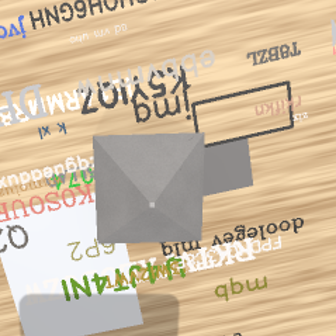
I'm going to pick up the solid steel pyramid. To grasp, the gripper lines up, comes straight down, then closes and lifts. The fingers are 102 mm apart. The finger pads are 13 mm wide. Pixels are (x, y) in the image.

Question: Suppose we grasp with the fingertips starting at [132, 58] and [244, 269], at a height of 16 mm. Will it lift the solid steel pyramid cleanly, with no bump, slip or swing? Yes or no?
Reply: No
